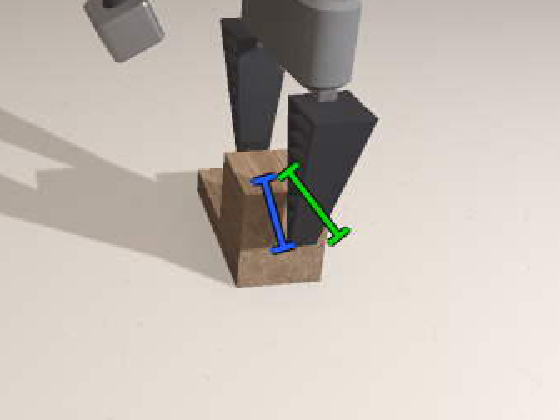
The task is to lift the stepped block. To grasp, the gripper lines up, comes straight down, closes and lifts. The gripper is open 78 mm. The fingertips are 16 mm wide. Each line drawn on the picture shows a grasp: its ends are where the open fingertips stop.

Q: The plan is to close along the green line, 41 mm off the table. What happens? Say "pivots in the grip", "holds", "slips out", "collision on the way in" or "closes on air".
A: holds
